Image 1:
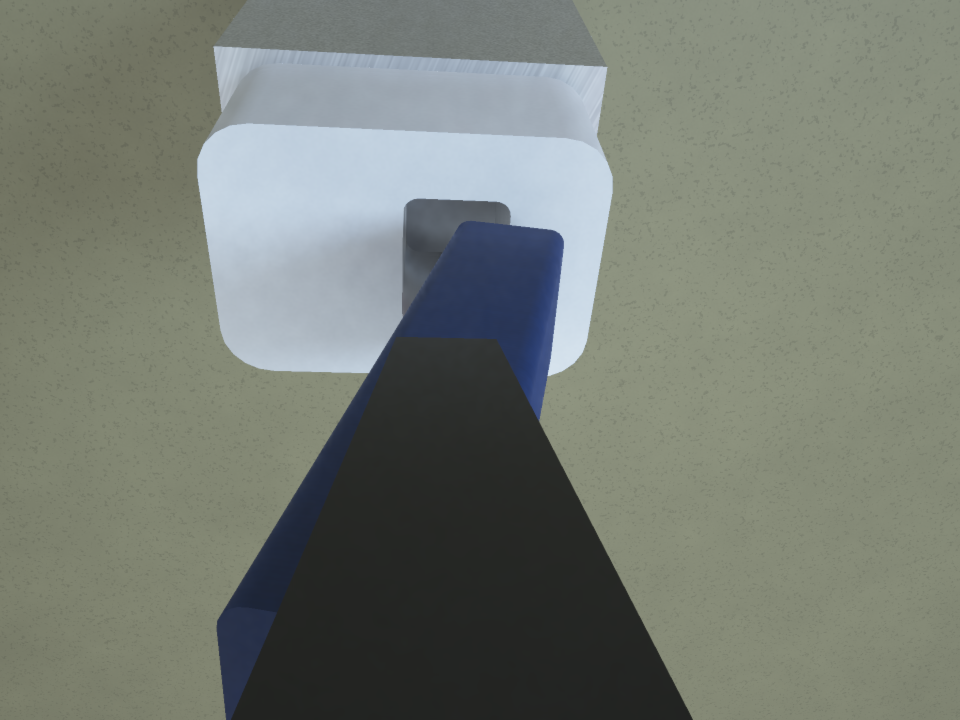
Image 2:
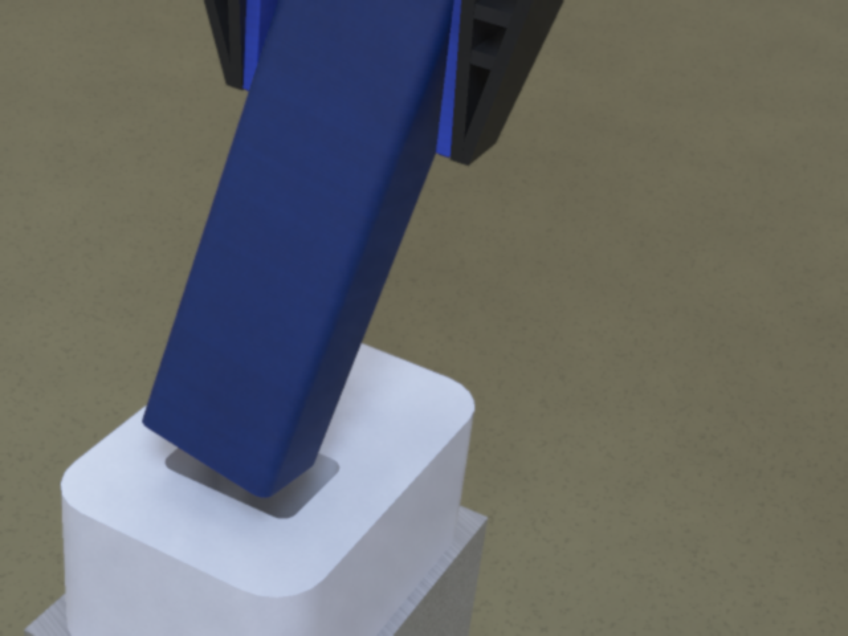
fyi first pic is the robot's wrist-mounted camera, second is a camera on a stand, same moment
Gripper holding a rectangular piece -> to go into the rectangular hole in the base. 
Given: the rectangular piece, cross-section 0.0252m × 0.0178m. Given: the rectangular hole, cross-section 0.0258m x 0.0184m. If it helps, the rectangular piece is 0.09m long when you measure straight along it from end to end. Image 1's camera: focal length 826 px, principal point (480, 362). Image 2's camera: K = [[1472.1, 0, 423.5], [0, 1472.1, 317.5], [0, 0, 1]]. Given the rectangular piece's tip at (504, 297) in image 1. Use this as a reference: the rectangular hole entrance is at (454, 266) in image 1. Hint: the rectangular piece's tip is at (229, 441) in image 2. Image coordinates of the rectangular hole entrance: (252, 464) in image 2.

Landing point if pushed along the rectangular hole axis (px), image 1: (500, 265)
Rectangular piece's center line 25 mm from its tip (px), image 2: (275, 312)

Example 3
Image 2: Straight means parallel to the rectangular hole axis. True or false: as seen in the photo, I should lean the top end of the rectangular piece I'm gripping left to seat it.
True
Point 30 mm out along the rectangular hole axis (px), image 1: (457, 368)
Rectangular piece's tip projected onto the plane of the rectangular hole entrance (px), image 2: (227, 491)

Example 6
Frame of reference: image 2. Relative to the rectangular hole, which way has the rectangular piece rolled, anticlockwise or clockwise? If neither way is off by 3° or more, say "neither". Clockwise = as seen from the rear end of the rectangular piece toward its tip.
neither

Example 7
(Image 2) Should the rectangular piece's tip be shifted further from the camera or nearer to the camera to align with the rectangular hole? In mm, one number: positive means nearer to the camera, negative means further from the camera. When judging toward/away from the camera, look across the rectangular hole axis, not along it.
-7

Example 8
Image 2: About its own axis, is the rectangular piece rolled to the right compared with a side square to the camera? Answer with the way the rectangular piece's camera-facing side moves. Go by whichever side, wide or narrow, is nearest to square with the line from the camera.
No
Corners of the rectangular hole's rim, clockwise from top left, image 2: (158, 464), (221, 410), (345, 464), (287, 523)
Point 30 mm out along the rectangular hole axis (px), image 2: (260, 317)

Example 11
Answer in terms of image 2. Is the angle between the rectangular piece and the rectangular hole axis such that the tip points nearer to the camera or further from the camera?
Nearer

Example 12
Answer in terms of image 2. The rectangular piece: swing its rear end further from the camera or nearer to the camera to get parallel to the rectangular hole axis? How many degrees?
5.0° nearer
